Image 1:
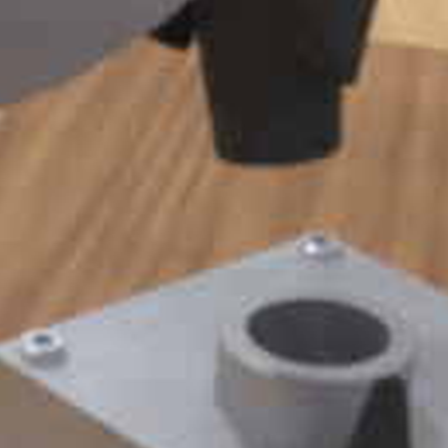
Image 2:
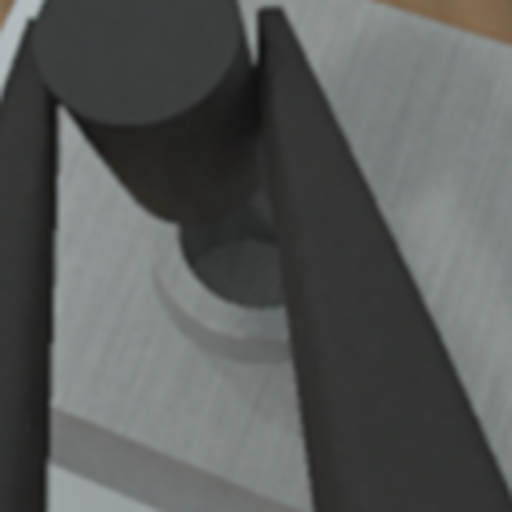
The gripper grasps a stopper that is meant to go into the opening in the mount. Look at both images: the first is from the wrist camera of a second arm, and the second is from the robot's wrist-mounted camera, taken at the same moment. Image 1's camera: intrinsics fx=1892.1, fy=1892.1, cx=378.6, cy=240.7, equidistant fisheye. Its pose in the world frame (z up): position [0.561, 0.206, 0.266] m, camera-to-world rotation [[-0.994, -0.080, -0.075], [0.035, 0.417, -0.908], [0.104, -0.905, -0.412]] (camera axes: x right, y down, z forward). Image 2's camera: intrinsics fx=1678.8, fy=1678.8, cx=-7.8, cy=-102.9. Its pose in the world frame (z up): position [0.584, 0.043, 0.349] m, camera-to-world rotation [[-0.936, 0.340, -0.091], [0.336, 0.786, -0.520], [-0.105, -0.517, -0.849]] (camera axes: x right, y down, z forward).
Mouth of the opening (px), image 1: (318, 331)
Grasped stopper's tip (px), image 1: (278, 147)
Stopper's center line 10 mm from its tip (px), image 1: (273, 73)
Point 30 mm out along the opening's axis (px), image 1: (339, 125)
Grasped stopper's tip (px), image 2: (192, 153)
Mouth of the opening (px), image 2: (258, 230)
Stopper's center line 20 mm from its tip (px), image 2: (158, 77)
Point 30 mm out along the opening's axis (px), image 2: (266, 133)
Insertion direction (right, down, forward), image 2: [0.10, 0.52, 0.85]
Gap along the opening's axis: 25.2 mm
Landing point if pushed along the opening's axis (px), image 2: (193, 232)
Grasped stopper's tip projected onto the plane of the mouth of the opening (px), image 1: (263, 318)
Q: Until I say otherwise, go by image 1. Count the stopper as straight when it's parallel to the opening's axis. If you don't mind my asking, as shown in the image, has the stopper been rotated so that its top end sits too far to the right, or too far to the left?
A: Its top end sits 9° too far to the left.
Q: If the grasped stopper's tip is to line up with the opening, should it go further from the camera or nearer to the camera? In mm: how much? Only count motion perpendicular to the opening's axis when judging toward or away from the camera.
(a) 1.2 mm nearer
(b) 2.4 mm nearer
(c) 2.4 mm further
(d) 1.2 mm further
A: b
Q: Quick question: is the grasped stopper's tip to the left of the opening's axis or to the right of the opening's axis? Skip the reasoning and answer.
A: Left
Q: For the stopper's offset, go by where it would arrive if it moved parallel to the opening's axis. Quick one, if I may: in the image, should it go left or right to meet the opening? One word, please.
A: right
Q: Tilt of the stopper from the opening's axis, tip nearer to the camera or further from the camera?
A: Nearer
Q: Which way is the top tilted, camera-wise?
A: Away from the camera.
